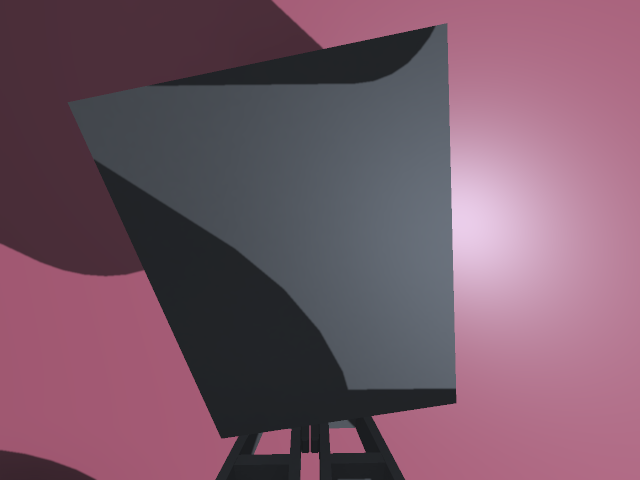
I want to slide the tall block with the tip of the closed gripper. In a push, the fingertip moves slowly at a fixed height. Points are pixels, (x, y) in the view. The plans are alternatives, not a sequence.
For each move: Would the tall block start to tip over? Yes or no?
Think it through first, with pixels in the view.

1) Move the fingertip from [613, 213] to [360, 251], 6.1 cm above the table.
Center of mass: [307, 194]
The push is 6.1 cm up, and the edge of the base is 1.5 cm past the center of mass.
Tipping takes table friction over about 0.2, and most tables have more.
Answer: Yes

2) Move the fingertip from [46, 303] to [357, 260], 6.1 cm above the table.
Center of mass: [307, 194]
The push is 6.1 cm up, and the edge of the base is 1.5 cm past the center of mass.
Tipping takes table friction over about 0.2, and most tables have more.
Answer: Yes
